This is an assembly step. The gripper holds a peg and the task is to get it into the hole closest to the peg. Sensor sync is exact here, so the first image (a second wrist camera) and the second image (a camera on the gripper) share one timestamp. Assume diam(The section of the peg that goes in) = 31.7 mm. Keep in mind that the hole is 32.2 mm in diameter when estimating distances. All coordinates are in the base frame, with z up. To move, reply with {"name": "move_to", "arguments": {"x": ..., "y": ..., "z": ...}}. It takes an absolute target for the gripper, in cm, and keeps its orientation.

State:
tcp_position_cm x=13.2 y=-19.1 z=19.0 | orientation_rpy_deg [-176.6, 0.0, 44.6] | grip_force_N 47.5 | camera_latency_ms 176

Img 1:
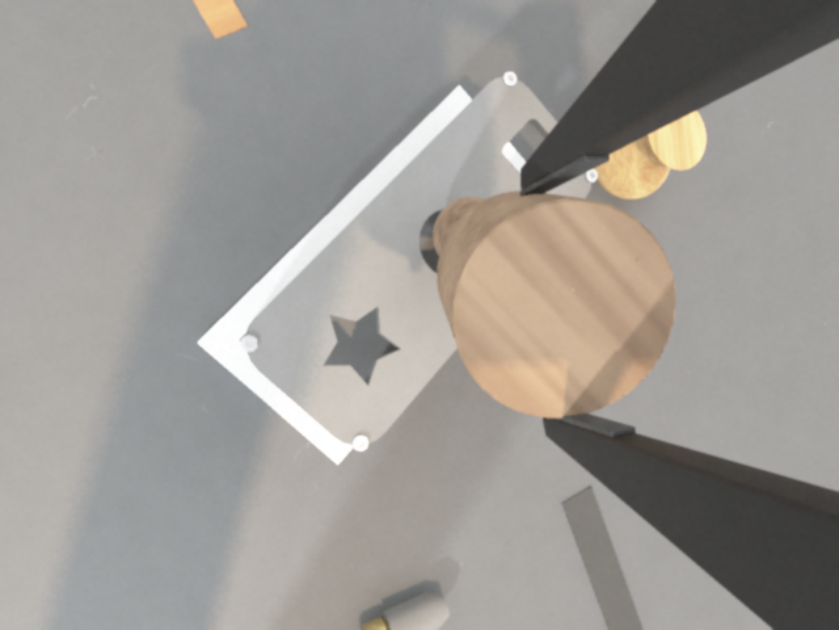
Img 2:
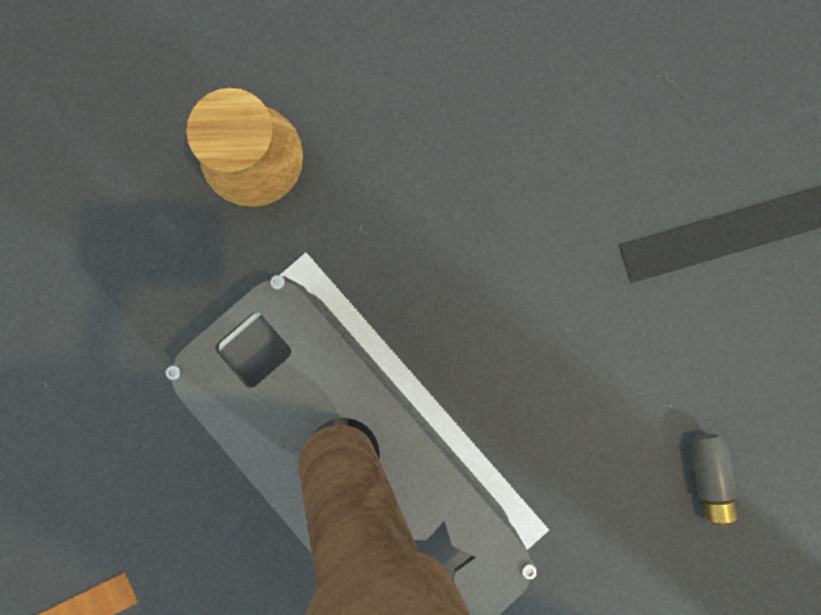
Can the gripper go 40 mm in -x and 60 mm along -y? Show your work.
Now at x=13.2 y=-19.1 z=19.0
Move by x=-4.0 y=-6.0 z=0.0
x: 13.2 - 4.0 = 9.2
y: -19.1 - 6.0 = -25.1
z: 19.0 + 0.0 = 19.0
Answer: {"name": "move_to", "arguments": {"x": 9.2, "y": -25.1, "z": 19.0}}

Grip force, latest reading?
47.5 N
